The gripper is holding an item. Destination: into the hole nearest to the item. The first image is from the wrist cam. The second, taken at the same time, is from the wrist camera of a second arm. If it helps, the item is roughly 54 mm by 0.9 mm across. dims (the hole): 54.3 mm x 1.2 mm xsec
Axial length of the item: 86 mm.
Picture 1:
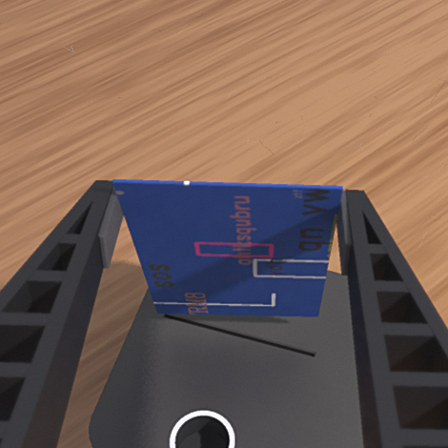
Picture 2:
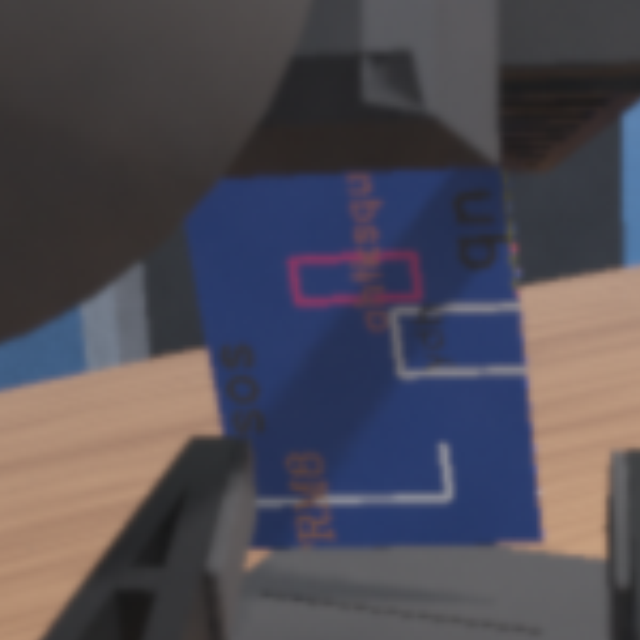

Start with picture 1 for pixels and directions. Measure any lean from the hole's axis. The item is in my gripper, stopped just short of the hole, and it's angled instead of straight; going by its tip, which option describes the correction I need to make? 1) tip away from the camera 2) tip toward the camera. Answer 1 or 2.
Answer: 2

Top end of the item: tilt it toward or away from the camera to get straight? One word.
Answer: away

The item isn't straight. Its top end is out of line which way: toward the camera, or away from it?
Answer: toward

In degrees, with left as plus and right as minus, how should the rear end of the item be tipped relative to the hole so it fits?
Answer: -2.5°

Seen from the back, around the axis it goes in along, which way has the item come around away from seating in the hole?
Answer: Counterclockwise

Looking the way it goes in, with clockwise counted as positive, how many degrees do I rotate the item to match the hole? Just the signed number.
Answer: +14.3

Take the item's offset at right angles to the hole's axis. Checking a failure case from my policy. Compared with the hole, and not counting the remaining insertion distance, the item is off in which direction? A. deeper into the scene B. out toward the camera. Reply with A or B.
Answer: A
